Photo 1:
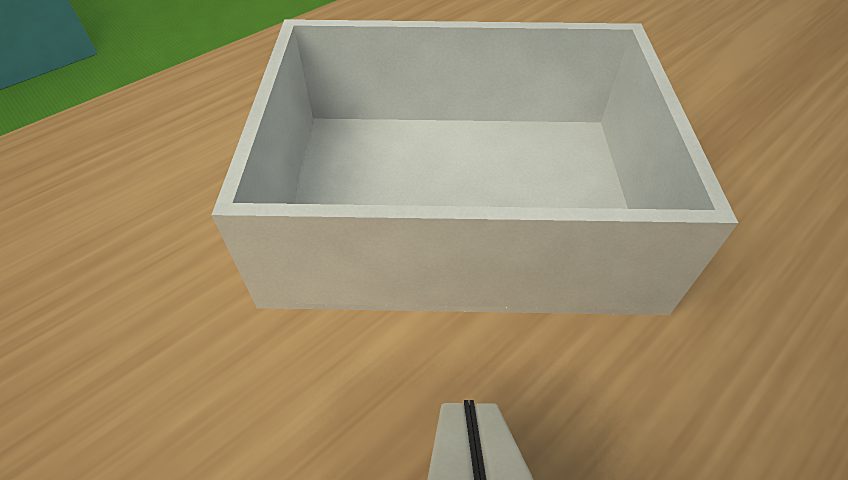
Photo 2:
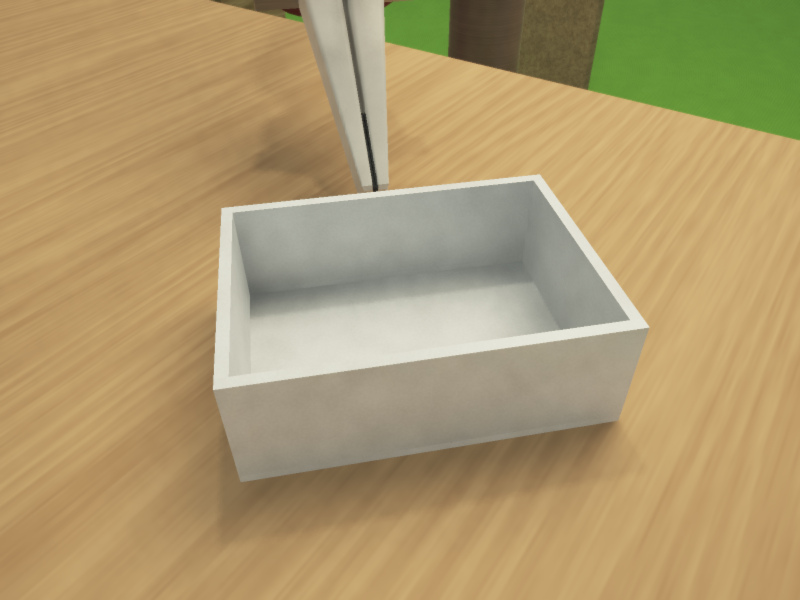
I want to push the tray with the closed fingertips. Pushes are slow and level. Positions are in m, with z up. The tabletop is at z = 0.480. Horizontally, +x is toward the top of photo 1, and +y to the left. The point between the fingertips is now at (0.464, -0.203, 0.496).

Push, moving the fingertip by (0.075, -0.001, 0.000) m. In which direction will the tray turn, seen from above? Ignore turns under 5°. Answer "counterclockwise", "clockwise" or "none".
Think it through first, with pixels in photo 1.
The push goes from (467, 433) to (459, 194).
In photo 1, it goes mostly up.
The center of mass is at (461, 169).
The push's line passes through the center of mass.
Pushing up, through the center of mass, slides it with almost no turn.
Answer: none
